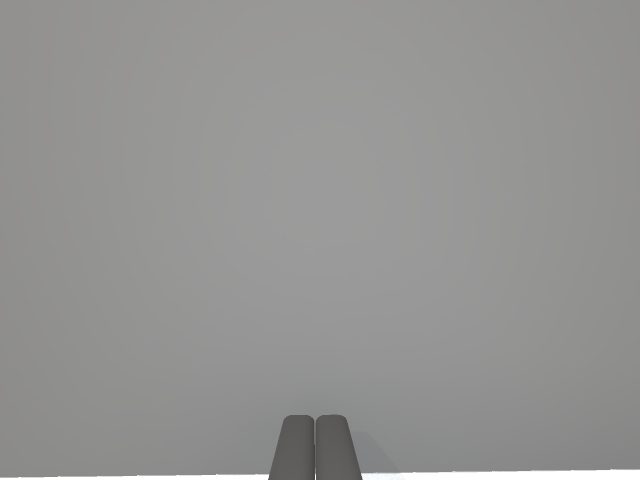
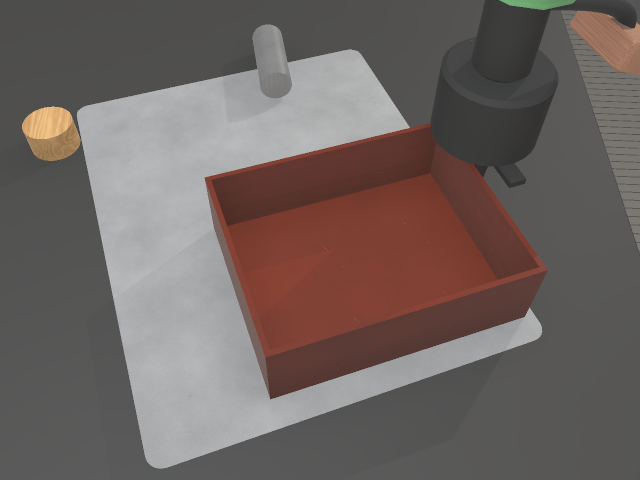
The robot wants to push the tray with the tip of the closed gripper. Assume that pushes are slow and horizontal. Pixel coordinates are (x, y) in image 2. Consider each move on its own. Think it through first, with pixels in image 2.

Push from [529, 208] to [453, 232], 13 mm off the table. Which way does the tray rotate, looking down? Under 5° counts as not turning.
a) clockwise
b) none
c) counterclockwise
Center of mass: [363, 254]
The line of the push goes through the center of mass.
That leaves almost no lever to turn it.
Answer: b

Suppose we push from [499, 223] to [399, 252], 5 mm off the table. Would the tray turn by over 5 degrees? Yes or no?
Center of mass: [363, 254]
Looking along the push, its line passes 3 mm right of the center of mass.
That leaves almost no lever to turn it.
Answer: No
